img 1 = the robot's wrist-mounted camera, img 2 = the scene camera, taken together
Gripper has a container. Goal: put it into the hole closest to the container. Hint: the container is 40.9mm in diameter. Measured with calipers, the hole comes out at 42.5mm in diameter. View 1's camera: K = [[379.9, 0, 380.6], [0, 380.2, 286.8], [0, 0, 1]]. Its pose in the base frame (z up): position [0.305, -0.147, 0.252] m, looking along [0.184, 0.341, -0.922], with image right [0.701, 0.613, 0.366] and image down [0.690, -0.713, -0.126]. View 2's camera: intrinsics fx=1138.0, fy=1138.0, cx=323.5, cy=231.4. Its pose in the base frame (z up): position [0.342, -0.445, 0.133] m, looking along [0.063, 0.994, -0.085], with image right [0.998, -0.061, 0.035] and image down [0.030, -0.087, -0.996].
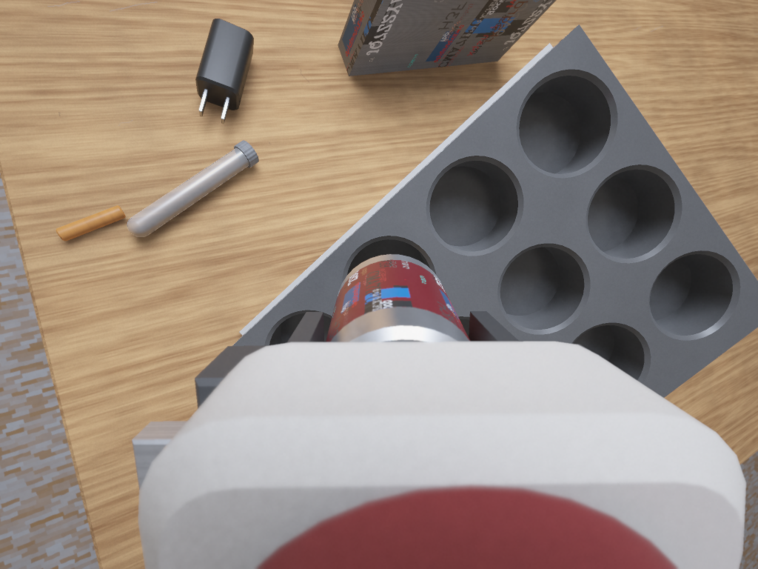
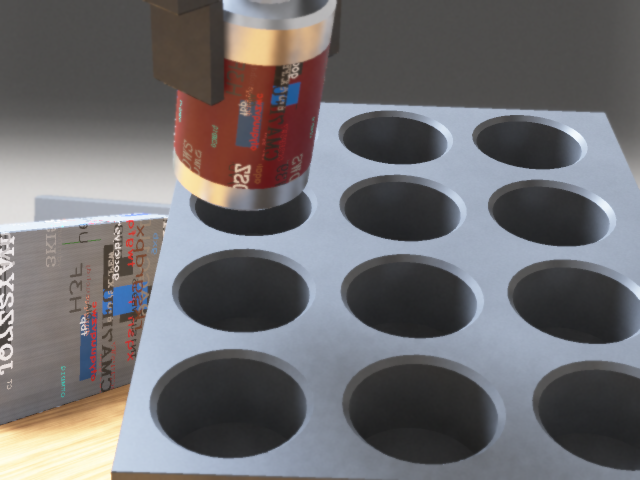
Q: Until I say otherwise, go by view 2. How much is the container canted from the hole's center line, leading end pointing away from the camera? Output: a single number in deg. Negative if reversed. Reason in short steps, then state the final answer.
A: If it were straight, the container would be seen about 60° from end-on
It's seen about 54° from end-on
Its rear end leans 60 - 54 = 6° closer to the camera, so its leading end points farther from the camera
Answer: 6

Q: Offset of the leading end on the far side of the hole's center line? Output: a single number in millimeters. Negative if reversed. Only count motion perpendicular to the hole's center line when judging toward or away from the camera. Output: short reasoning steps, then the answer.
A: Leading end at [240, 173], hole at [244, 288]
Gap along the axis ≈ 43.3 mm
Pushed straight in, it lands at [240, 289]
Its miss has a component of 1.4 px closer to the camera
Scale that way ≈ 1.81 px/mm
Offset = 1.4 / 1.81 = 0.8 mm
Answer: -0.8

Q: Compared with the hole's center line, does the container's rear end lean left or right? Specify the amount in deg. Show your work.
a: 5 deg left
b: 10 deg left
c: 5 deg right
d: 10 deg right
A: Leading end at [240, 173]
50 mm back along its center line: [257, 25]
If it were straight, that would be at [240, 16]
The difference has a component of 16.9 px right
At about 3.63 px/mm, that's 16.9 / 3.63 = 4.7 mm
Its rear end leans asin(4.7 / 50) = 5° that way, so its leading end points left
Answer: c

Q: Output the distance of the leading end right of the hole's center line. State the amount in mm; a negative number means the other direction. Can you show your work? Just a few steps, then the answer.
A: Leading end at [240, 173], hole at [244, 288]
Gap along the axis ≈ 43.3 mm
Pushed straight in, it lands at [240, 289]
Its miss has a component of 3.3 px left
Scale that way ≈ 3.11 px/mm
Offset = 3.3 / 3.11 = 1.1 mm
Answer: -1.1
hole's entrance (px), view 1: [389, 283]
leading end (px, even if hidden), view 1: [391, 305]
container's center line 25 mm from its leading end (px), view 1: [394, 335]
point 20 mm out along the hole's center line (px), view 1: [391, 292]
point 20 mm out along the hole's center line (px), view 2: [244, 236]
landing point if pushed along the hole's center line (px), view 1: [386, 283]
